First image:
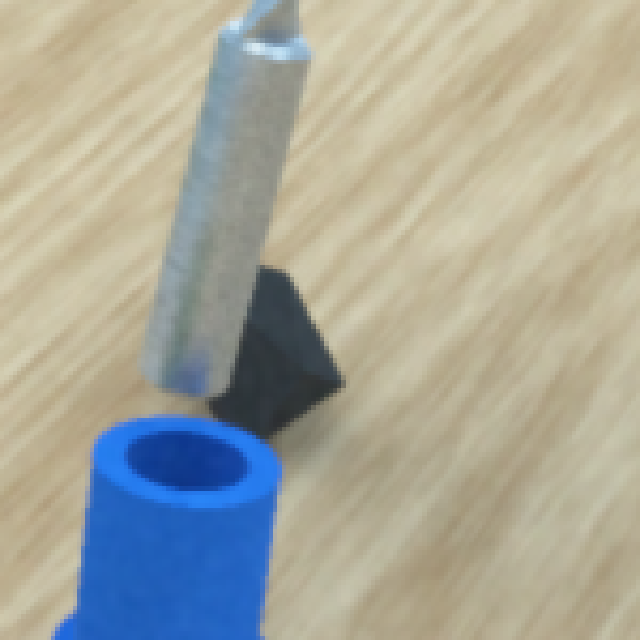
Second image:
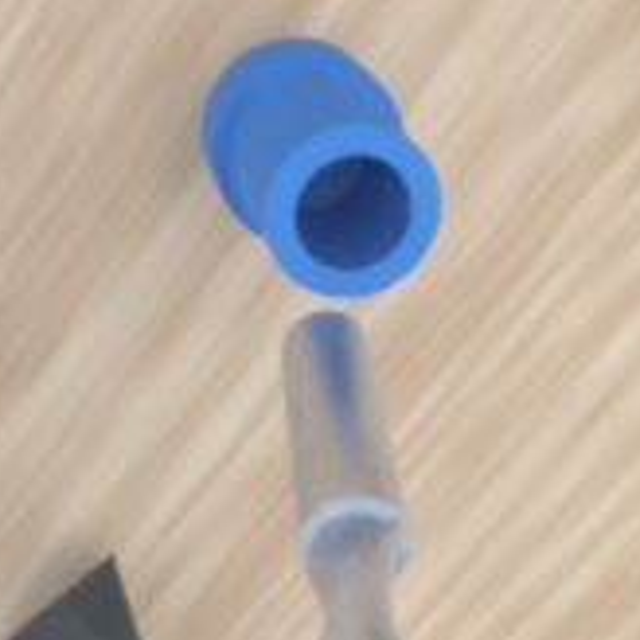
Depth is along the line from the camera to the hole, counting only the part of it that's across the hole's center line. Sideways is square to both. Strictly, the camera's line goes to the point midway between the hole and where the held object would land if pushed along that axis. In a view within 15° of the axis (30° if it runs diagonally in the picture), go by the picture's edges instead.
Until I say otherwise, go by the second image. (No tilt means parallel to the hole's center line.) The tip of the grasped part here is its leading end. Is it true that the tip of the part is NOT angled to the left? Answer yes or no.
yes
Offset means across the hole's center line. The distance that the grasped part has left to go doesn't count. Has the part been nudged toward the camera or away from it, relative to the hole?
Away from it
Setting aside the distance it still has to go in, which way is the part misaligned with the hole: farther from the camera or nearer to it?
Farther
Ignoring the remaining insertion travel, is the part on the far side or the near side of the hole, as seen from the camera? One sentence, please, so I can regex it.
It is on the far side.
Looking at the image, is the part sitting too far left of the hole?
Yes
